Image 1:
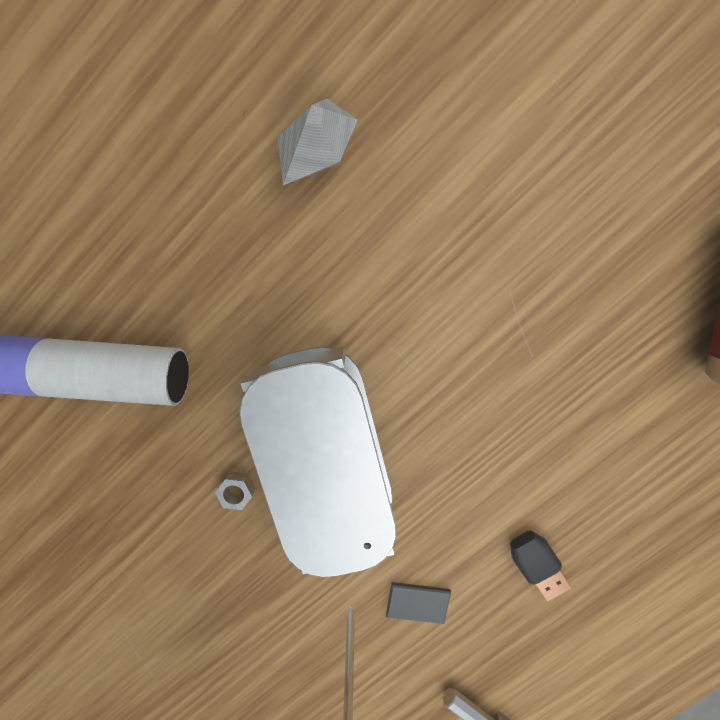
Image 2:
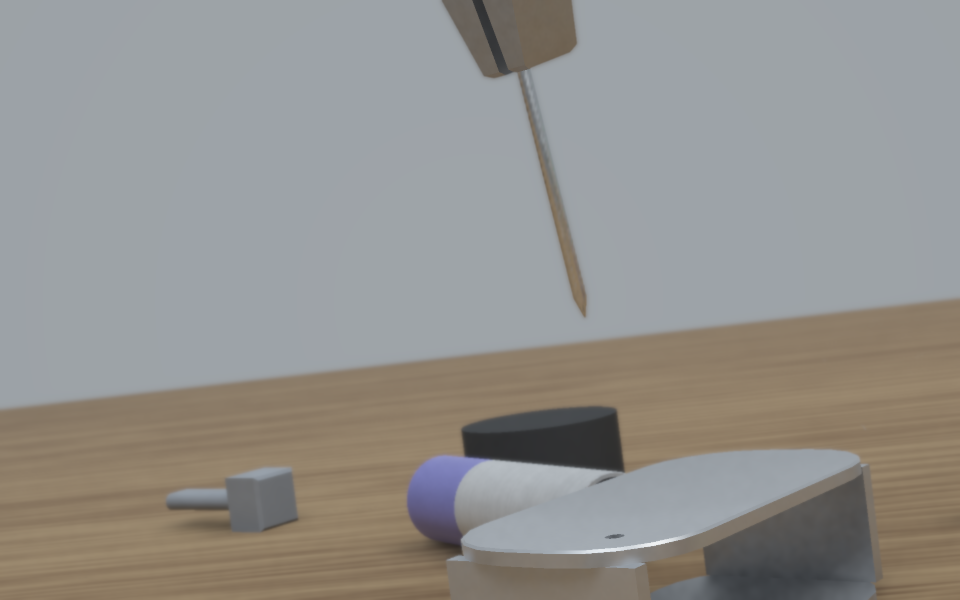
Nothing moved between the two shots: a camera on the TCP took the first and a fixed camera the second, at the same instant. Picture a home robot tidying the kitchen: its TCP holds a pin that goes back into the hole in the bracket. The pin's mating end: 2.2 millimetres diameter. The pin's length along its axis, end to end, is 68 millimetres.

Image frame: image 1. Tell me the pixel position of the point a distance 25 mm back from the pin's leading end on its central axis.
(348, 702)
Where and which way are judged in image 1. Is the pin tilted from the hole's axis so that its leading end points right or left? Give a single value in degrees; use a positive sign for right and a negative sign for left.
0
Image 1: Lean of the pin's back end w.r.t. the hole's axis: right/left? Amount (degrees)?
0°
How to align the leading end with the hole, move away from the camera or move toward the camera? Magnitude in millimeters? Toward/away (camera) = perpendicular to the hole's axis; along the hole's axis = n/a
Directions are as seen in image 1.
away, 4.1 mm
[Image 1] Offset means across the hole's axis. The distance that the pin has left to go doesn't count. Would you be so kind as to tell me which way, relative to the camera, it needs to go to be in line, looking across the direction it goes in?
Away from the camera
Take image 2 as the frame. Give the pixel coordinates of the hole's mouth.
(614, 536)
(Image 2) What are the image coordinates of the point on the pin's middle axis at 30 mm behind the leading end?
(536, 123)
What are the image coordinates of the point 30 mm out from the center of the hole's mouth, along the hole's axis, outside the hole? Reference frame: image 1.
(369, 612)
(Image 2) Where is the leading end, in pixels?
(585, 318)
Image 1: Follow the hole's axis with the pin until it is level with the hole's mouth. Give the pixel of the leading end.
(352, 536)
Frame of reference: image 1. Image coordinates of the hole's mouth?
(367, 545)
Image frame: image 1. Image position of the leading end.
(351, 606)
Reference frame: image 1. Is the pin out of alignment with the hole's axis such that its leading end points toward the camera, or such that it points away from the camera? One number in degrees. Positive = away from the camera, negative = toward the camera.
-8
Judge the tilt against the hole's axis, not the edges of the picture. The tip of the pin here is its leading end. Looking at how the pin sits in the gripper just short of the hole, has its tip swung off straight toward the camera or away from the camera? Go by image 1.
Its tip has swung 8° toward the camera.
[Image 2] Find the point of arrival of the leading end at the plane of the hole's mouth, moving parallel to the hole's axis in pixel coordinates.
(611, 528)
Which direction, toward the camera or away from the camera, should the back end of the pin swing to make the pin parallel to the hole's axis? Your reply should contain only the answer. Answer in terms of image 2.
away
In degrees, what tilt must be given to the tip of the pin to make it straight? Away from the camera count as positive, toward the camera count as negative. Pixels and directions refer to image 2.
-5°
